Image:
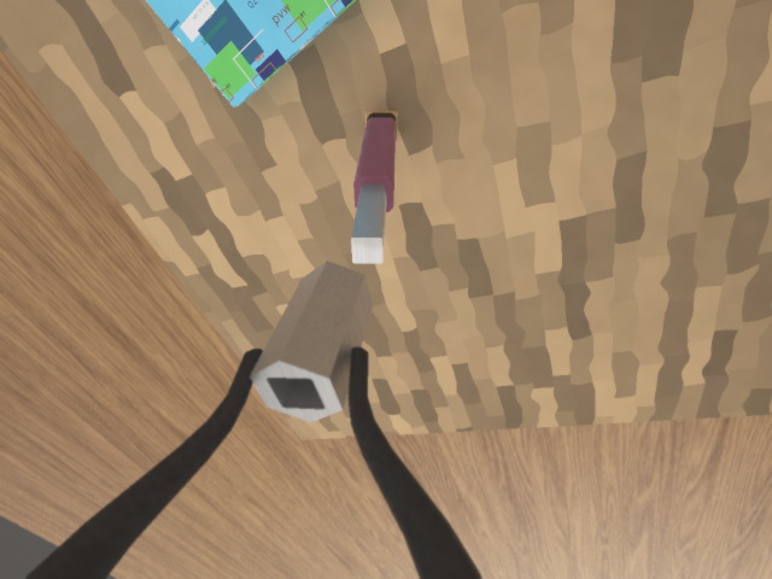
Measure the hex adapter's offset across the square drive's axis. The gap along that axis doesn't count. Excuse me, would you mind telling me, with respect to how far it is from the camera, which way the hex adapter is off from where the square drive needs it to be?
Too near the camera

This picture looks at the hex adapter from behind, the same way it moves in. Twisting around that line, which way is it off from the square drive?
Counterclockwise.

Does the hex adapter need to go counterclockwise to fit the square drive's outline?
No

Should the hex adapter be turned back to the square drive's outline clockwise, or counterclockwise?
clockwise

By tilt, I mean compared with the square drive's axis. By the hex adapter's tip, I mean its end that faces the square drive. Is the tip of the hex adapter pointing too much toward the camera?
Yes

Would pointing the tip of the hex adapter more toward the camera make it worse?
Yes

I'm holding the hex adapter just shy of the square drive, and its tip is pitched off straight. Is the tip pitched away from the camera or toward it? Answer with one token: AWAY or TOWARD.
TOWARD

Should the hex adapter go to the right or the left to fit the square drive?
It should go to the right.

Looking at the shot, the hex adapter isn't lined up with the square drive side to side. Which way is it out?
Left

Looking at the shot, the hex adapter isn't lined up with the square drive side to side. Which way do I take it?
Right

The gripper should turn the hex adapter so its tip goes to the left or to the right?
So the tip goes to the left.

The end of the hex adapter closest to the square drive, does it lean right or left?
It leans right.
